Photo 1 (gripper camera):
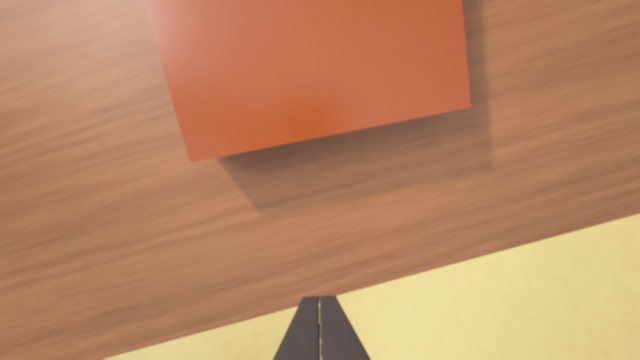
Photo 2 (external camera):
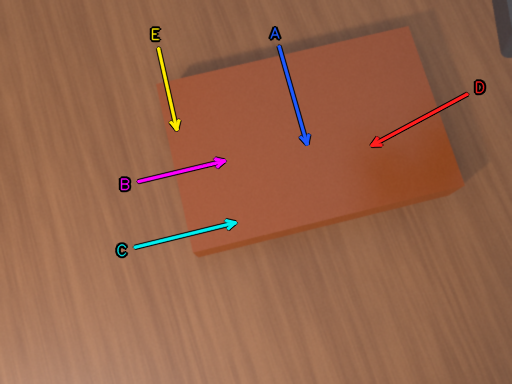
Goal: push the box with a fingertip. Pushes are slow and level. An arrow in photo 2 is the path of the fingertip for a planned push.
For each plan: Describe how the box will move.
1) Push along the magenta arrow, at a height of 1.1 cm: It slides along with almost no turn.
